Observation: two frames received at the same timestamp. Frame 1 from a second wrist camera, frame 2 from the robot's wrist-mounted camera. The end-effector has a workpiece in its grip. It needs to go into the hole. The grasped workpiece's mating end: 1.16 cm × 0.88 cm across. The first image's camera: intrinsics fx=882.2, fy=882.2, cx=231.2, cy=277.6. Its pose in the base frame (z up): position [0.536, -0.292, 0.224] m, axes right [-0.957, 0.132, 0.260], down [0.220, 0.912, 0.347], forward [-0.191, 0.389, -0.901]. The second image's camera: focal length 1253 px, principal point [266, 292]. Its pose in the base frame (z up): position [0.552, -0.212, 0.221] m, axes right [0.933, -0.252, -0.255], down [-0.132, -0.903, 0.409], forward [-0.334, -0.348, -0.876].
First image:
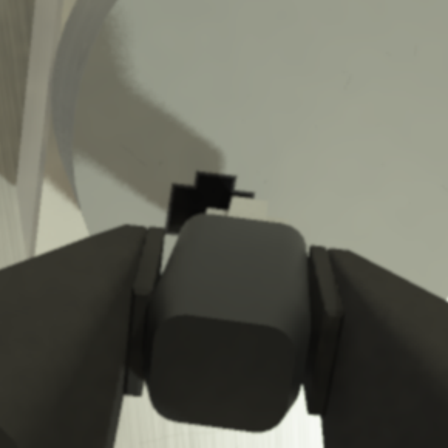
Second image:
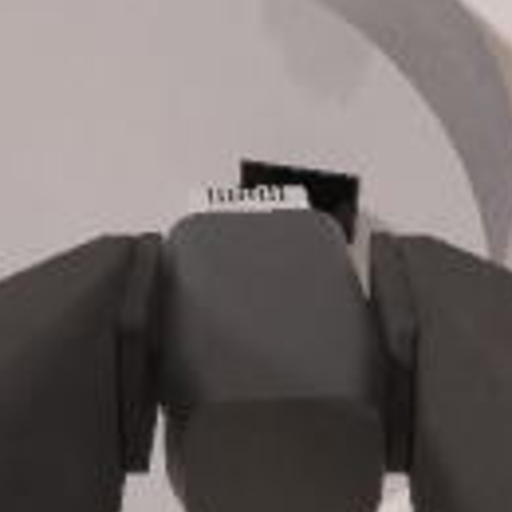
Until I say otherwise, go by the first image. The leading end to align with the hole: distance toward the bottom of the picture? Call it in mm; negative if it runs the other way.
-1.3
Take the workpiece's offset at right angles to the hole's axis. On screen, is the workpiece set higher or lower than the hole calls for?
lower
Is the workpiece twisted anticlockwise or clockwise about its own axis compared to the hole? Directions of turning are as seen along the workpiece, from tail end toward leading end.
anticlockwise
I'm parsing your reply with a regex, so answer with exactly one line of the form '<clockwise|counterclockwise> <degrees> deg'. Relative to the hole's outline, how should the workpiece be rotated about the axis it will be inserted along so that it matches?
clockwise 3.5 deg
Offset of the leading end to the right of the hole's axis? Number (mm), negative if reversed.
3.4
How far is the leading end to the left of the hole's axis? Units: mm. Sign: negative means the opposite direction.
-3.4
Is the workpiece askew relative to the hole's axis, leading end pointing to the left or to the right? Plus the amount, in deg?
18.7 degrees right
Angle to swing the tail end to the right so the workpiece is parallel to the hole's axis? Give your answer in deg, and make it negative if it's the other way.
18.7
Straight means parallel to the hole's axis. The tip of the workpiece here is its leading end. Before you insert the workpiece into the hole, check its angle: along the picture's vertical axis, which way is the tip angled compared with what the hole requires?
Down
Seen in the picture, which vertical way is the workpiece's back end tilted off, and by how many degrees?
Up, 2.0°
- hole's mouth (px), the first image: [209, 213]
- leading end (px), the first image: [245, 235]
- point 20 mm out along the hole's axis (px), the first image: [246, 256]
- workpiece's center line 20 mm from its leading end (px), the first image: [237, 281]
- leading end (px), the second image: [245, 218]
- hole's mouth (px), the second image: [297, 202]
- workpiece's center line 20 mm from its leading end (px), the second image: [258, 303]
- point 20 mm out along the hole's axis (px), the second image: [246, 278]
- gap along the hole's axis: 7.8 mm
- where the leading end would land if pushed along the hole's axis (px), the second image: [265, 192]
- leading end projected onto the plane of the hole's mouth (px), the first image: [231, 219]
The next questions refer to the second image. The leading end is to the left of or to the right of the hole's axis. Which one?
left
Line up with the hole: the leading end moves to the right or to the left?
right
